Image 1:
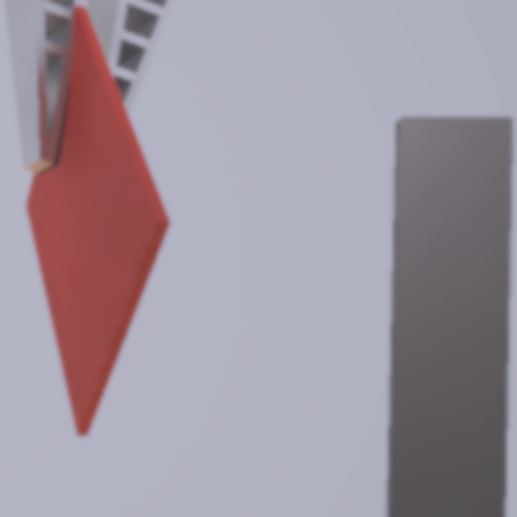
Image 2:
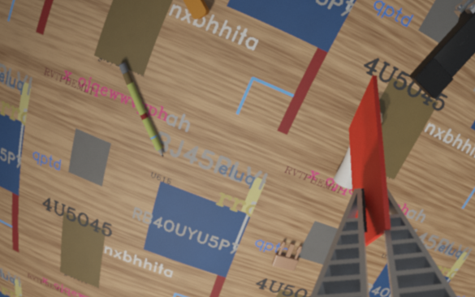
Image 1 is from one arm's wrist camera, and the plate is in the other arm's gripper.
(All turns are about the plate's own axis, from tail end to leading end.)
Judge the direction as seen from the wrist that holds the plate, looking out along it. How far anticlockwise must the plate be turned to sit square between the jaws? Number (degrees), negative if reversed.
+16

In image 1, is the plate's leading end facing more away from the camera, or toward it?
Toward

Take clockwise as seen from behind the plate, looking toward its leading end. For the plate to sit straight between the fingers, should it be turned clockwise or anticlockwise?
Anticlockwise
